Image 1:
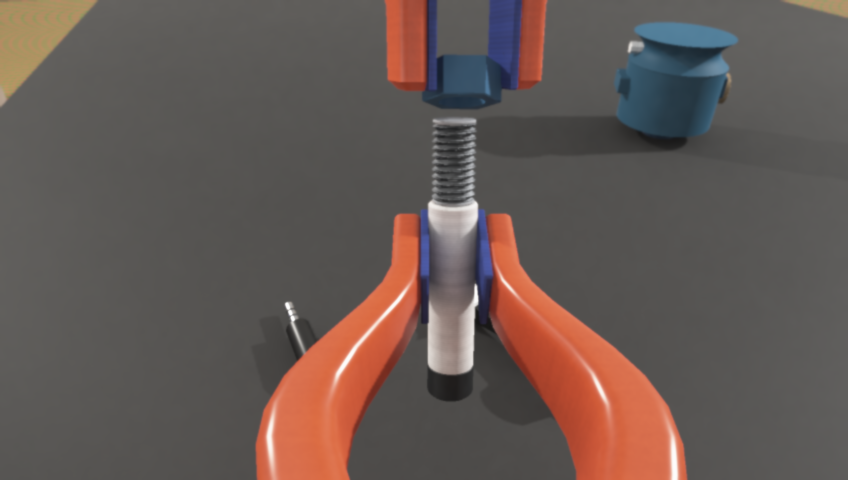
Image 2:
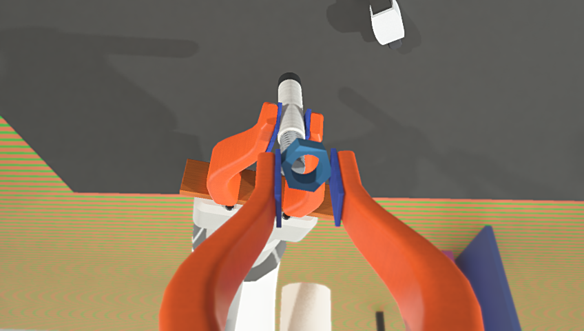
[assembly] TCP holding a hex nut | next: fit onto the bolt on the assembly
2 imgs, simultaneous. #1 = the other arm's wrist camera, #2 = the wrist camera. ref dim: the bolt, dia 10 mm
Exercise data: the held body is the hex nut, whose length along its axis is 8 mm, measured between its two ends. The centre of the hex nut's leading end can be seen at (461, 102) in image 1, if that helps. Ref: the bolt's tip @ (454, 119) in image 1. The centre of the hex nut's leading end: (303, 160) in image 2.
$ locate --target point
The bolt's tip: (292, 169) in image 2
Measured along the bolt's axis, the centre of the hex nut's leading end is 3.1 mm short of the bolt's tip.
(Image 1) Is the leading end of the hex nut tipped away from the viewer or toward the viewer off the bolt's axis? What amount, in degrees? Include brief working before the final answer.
If it were straight, the hex nut would be seen about 86° from end-on
It's seen about 103° from end-on
Its rear end leans 103 - 86 = 17° away from the viewer, so its leading end points toward the viewer
So: Toward, 17 deg
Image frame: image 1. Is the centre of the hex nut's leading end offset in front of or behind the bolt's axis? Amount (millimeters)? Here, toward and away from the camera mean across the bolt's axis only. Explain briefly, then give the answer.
Image 1: leading end at (461, 102), bolt at (454, 119)
Image 2: leading end at (303, 160), bolt at (292, 169)
Let g be the gap along the axis, d the offset away from image 1's camera, and s the offset to the right in image 1
s ≈ 1.6 mm
In image 1 it looks 3.9 mm out along the axis: 0.99 g + 0.11 d = 3.9
In image 2 it looks -3.1 mm out along the axis: 0.65 g - 0.72 d + 0.26 s = -3.1
Solving: g = 3.1 mm, d = 7.7 mm
So: Behind, 7.7 mm
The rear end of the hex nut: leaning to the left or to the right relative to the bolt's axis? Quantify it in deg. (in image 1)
0 deg
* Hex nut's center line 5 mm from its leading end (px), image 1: (462, 80)
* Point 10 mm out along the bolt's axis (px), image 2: (293, 187)
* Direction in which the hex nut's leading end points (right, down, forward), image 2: [-0.11, -0.40, 0.91]
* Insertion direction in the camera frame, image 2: [-0.02, -0.64, 0.77]
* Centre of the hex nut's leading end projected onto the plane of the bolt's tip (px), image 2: (303, 154)
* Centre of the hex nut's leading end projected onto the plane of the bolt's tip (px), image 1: (461, 115)
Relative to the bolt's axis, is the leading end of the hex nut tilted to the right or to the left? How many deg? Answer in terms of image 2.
Left, 6 deg
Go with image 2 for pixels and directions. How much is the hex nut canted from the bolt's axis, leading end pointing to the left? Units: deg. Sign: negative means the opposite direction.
+6
